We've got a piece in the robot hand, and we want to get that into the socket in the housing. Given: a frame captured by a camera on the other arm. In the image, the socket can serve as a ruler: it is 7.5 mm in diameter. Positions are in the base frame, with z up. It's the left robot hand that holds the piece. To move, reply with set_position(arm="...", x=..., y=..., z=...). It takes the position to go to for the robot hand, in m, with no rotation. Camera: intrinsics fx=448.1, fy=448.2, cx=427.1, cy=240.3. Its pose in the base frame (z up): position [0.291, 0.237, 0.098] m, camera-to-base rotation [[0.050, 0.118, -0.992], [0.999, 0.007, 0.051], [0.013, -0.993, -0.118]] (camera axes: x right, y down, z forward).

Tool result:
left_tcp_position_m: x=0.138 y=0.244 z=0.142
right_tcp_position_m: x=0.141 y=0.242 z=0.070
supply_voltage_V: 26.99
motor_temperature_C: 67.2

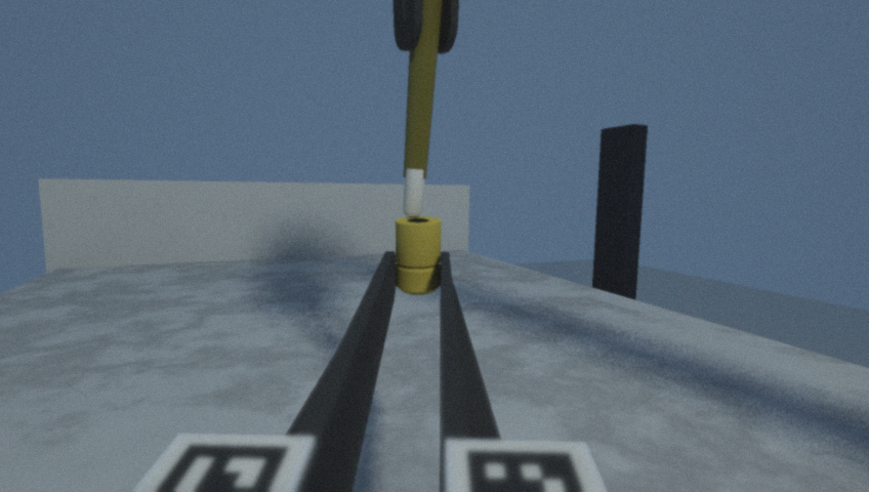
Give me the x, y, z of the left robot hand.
x=0.138 y=0.244 z=0.142
